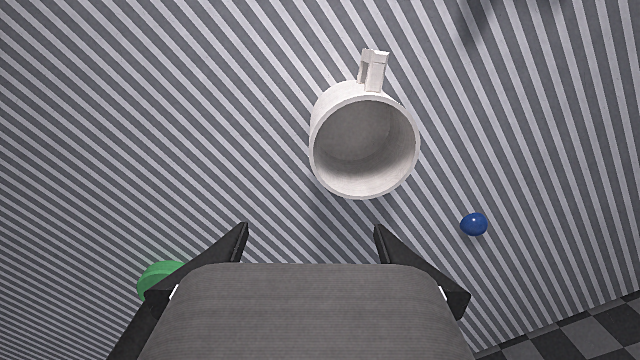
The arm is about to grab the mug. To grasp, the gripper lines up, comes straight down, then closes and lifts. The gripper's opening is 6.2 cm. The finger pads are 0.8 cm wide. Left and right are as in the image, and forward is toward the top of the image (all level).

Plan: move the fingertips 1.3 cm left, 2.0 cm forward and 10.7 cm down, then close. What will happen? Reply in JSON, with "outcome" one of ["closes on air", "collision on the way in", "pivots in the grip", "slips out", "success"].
{"outcome": "success"}
